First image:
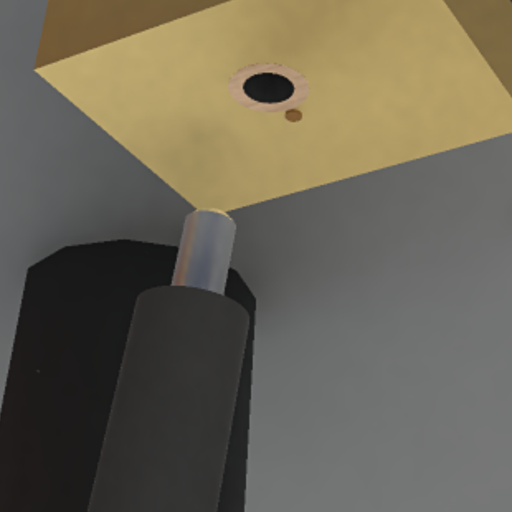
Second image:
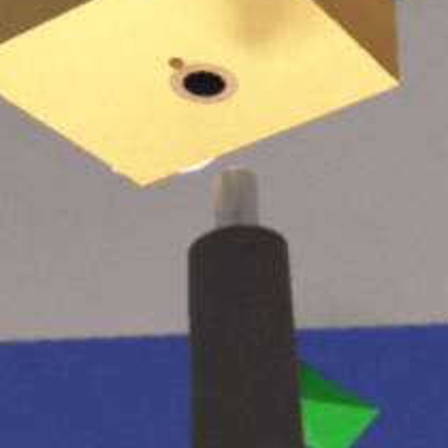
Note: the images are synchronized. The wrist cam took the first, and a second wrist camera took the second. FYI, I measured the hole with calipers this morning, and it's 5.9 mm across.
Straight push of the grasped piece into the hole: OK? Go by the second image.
Not yet. Swing the grasped piece's tail end 5 degrees left and 4 degrees away from the camera, pivoting on its tip. Move the grasped piece 4.9 mm left and 2.8 mm away from the camera. Then slide it straight in.
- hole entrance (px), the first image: [268, 88]
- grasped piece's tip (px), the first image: [212, 216]
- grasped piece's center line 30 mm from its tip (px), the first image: [155, 499]
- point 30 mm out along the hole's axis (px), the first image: [254, 329]
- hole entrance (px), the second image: [204, 83]
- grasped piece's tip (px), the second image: [234, 176]
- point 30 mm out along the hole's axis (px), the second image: [184, 287]
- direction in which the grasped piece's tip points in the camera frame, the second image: [-0.16, -0.72, 0.67]
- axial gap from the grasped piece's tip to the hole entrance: 16.1 mm
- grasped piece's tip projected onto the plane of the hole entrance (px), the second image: [241, 73]
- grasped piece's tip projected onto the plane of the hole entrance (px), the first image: [222, 96]
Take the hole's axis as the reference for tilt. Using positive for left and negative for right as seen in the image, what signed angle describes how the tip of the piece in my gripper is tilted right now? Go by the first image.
-6°
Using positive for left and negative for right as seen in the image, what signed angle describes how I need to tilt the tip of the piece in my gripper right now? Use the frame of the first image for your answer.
6°
